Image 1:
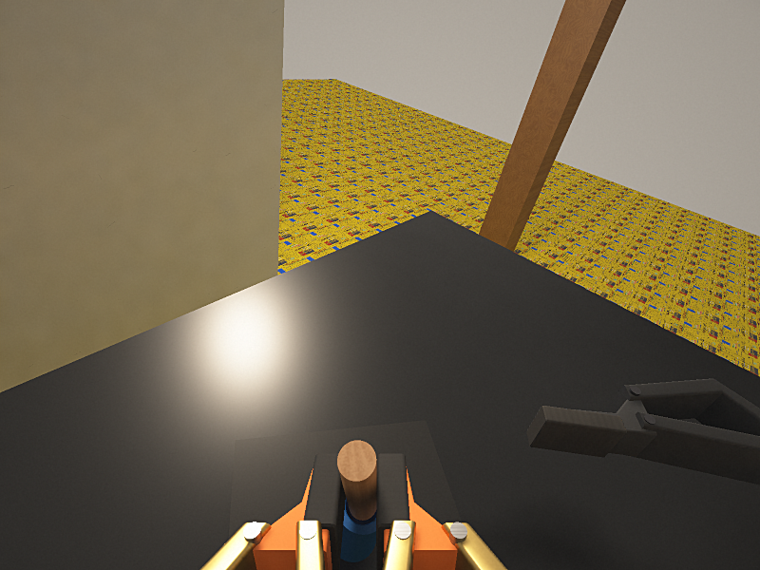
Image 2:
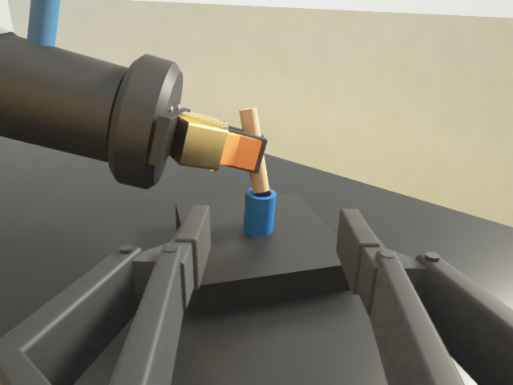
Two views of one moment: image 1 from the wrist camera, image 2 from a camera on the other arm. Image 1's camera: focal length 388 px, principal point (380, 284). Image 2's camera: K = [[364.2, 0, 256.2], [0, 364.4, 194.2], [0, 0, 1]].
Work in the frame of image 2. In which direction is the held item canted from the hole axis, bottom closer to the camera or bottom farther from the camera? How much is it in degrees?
Closer, 8 degrees
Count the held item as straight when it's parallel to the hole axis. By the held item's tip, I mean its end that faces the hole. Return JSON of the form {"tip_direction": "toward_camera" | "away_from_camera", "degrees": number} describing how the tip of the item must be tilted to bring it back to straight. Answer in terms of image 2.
{"tip_direction": "away_from_camera", "degrees": 8}
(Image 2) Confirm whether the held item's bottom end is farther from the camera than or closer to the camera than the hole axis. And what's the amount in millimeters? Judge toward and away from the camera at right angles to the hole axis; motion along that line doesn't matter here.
0 mm
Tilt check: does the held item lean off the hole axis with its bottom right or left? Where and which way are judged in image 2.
Right
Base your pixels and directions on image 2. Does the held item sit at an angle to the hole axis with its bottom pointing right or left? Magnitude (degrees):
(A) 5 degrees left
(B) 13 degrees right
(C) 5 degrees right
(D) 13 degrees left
B
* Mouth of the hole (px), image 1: (362, 505)
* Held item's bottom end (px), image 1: (363, 503)
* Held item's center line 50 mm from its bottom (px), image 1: (357, 463)
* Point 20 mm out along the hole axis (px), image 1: (370, 480)
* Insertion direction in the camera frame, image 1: [-0.17, 0.79, 0.59]
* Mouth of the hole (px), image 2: (260, 192)
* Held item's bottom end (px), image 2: (260, 190)
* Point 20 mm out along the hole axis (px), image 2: (263, 164)
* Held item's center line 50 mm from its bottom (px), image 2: (248, 113)
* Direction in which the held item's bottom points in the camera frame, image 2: [0.16, 0.95, 0.28]
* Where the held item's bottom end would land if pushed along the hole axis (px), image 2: (260, 192)
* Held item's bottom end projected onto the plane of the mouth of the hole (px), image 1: (362, 505)
